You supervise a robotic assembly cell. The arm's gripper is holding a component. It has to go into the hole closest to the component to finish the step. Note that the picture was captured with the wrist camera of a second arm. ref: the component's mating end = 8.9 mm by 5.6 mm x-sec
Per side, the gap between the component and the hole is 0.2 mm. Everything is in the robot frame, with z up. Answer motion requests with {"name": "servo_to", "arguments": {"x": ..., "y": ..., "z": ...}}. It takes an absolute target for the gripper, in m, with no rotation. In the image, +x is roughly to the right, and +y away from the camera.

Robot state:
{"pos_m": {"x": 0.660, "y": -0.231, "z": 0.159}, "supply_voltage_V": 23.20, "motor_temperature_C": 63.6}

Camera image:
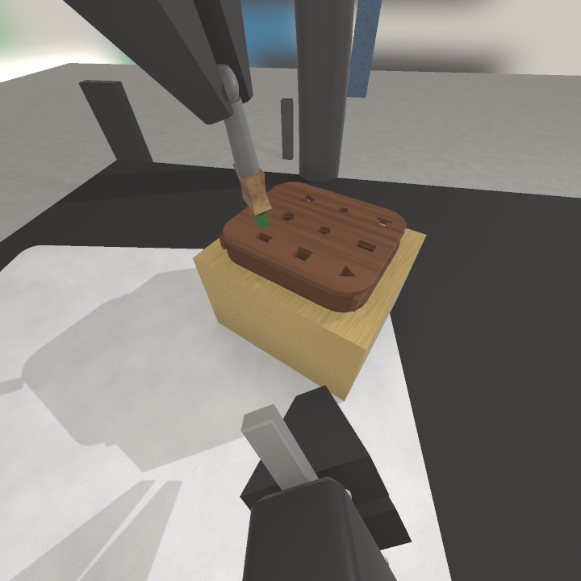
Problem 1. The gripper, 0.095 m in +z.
{"name": "servo_to", "arguments": {"x": 0.660, "y": -0.231, "z": 0.254}}
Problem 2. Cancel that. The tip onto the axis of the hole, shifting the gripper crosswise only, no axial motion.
{"name": "servo_to", "arguments": {"x": 0.660, "y": -0.230, "z": 0.159}}
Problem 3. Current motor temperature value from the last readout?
63.6 C
